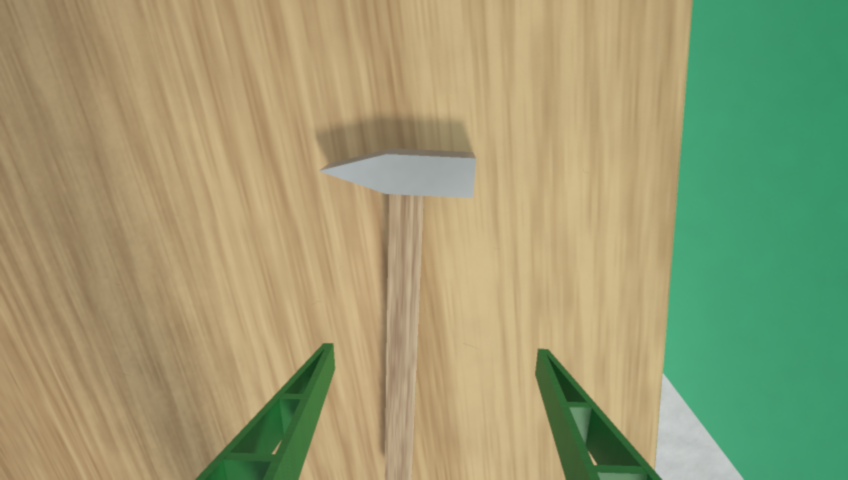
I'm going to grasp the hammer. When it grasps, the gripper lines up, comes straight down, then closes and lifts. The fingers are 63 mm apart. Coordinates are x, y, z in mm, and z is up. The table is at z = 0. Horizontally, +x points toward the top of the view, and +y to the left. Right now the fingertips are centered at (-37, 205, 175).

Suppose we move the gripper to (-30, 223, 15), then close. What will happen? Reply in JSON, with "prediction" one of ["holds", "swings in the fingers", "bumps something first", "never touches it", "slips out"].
{"prediction": "holds"}

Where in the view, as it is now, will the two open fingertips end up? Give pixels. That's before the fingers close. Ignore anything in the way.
(361, 202) and (458, 203)

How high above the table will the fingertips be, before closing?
15 mm

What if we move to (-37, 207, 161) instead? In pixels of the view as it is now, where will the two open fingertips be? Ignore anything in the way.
(336, 332) and (520, 336)

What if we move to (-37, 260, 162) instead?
(184, 330) and (365, 335)
